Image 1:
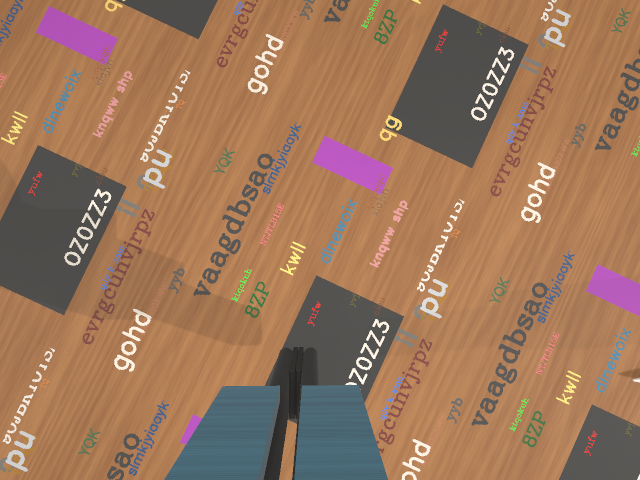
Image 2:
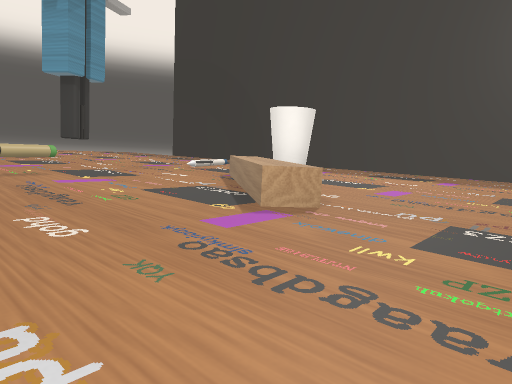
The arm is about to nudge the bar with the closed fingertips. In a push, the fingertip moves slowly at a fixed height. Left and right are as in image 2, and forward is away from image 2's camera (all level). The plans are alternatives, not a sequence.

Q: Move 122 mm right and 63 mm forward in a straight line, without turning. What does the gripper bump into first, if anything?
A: Nothing

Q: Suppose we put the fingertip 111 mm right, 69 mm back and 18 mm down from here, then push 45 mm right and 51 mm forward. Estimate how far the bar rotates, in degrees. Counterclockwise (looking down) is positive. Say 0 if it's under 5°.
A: 0

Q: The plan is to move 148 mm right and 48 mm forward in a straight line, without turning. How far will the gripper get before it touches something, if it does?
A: All the way

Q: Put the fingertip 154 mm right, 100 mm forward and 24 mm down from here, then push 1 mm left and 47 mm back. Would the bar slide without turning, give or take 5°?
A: Yes

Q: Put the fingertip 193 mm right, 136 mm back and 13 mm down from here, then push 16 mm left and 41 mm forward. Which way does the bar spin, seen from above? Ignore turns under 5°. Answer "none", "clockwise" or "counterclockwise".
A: none

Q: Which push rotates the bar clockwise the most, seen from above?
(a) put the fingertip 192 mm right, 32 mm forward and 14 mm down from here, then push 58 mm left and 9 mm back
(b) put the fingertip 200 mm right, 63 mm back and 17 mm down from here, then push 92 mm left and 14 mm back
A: (b)

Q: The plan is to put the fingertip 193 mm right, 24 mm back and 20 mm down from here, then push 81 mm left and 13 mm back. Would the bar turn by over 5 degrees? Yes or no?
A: Yes

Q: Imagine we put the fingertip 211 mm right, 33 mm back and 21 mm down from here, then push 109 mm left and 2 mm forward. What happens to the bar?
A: It slides, and turns clockwise by about 35° (seen from above).

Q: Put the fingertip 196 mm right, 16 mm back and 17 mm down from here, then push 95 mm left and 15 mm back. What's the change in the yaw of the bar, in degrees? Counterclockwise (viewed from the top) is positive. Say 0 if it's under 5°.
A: 34

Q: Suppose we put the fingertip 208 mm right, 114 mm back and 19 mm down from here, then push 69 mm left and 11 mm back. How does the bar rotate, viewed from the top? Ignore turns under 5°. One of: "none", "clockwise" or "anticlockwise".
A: clockwise

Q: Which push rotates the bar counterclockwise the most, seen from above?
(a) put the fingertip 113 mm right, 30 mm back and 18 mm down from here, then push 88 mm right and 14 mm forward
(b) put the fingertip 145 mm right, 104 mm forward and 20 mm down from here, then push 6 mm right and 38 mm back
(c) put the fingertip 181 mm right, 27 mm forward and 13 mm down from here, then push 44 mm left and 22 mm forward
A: (c)
